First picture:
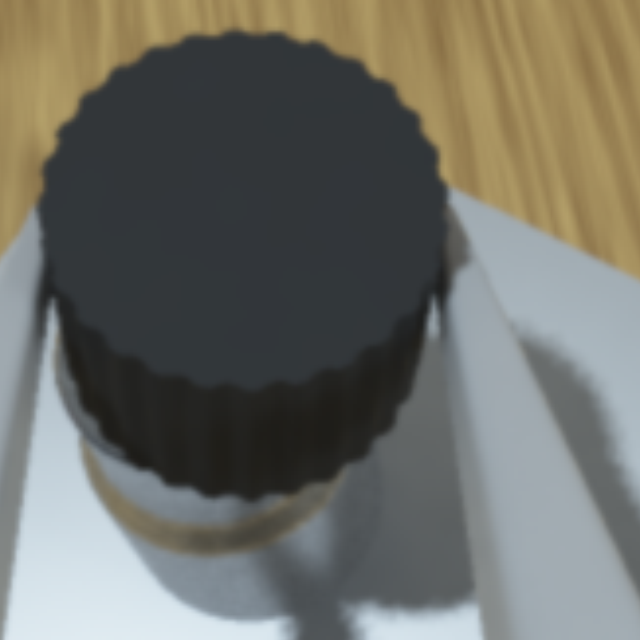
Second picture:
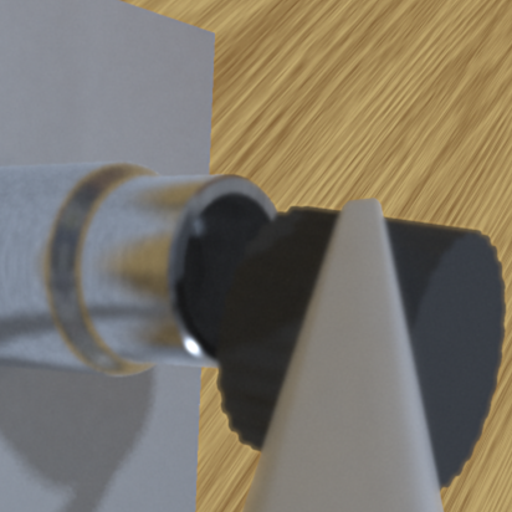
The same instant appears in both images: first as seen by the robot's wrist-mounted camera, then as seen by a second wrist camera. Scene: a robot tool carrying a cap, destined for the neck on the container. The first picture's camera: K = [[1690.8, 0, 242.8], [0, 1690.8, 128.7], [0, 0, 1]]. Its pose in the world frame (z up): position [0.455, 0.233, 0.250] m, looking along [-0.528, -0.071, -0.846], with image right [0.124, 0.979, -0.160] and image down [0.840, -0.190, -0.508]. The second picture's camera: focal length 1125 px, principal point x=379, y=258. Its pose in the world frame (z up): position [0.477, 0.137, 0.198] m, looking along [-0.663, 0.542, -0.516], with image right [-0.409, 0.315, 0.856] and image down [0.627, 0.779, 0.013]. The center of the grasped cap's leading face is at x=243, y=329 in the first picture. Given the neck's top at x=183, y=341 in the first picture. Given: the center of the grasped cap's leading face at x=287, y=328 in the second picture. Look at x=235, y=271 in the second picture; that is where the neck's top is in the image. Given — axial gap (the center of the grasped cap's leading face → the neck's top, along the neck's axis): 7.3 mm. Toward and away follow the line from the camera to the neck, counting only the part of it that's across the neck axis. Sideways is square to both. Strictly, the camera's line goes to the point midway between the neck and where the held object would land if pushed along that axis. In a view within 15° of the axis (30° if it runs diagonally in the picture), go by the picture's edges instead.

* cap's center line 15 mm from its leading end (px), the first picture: x=243, y=251
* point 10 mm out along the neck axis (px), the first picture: x=162, y=296
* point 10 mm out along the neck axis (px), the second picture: x=298, y=273
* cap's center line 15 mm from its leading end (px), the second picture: x=391, y=348
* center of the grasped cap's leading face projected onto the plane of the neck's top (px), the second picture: x=242, y=325
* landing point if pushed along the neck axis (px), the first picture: x=255, y=361
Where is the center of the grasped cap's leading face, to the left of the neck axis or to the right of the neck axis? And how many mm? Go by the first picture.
5 mm right
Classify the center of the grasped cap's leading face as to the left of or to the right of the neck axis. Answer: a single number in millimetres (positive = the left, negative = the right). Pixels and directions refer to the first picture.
-5
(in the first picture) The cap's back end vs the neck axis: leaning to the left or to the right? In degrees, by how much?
9° right
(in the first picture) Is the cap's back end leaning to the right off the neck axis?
yes
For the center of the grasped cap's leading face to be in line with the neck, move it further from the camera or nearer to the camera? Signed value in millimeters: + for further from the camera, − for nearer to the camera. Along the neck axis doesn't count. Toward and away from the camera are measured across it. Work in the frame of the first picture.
5
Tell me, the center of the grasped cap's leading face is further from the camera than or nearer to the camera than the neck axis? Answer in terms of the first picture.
nearer
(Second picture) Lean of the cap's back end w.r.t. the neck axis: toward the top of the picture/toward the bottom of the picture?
down
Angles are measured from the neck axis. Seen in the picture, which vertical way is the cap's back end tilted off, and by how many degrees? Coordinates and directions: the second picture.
Down, 7°
